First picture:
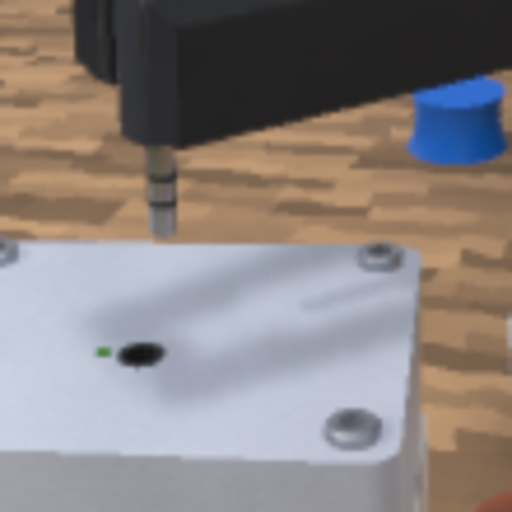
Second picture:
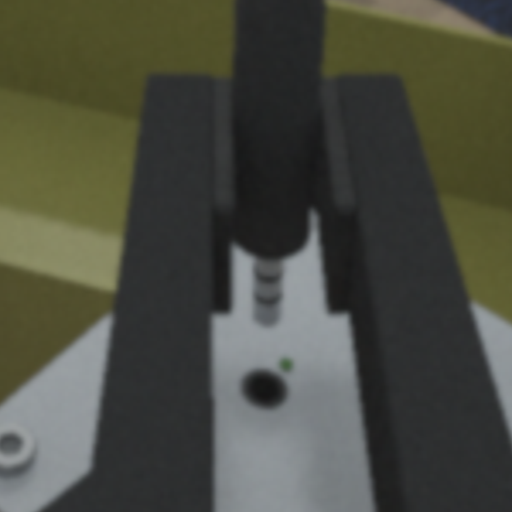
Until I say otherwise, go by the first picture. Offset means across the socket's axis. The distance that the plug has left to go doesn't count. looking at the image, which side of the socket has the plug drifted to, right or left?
right

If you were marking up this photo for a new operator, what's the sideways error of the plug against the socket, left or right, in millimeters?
Right, 4.2 mm

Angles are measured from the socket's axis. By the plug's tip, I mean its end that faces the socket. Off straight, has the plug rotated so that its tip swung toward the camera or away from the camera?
Away from the camera

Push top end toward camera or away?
away
